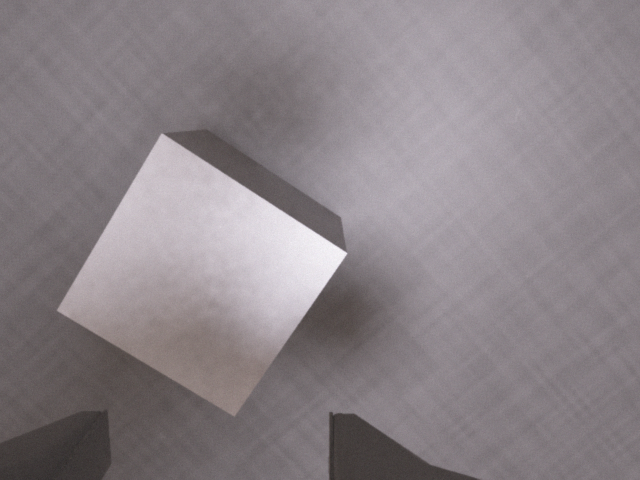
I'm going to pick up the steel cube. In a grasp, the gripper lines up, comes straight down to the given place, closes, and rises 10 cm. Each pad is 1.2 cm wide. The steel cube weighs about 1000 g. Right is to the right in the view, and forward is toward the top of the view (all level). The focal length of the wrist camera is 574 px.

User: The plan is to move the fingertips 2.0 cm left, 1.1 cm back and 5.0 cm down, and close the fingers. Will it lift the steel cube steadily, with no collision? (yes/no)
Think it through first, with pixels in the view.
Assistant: Open fingertips: (107, 376) and (259, 377)
Their height above the table: 2.8 cm
Way in: a finger hits the steel cube at (249, 394).
Answer: no
